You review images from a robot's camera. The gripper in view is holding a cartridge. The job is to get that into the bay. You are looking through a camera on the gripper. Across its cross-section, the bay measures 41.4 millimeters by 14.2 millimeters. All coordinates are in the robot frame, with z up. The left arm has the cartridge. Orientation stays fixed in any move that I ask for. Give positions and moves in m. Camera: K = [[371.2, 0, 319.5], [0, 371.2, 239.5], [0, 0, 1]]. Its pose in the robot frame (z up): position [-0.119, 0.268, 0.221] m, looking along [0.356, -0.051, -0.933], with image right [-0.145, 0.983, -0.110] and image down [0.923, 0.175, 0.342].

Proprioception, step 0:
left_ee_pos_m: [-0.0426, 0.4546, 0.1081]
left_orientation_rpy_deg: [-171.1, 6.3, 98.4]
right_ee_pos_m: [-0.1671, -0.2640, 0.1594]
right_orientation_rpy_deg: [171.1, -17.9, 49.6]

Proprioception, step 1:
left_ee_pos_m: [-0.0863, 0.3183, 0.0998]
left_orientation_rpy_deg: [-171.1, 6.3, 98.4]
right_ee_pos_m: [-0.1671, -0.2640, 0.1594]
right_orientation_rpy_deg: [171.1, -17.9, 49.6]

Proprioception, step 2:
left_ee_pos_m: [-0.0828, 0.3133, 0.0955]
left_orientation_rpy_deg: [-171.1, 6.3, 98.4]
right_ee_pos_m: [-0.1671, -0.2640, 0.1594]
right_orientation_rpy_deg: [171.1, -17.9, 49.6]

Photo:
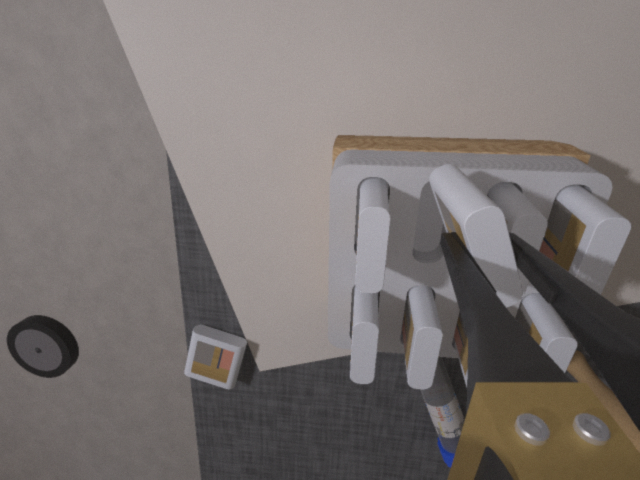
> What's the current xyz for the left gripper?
[-0.0828, 0.3133, 0.0955]
